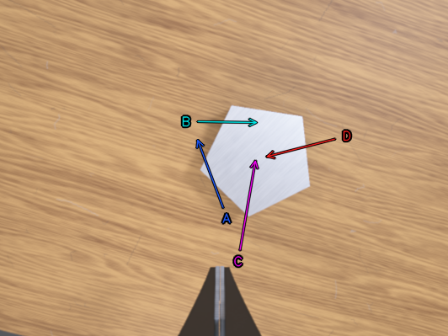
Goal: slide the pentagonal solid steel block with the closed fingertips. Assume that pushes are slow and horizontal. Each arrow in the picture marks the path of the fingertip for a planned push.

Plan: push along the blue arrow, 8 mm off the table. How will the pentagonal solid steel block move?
It slides, and turns clockwise by about 20° (seen from above).
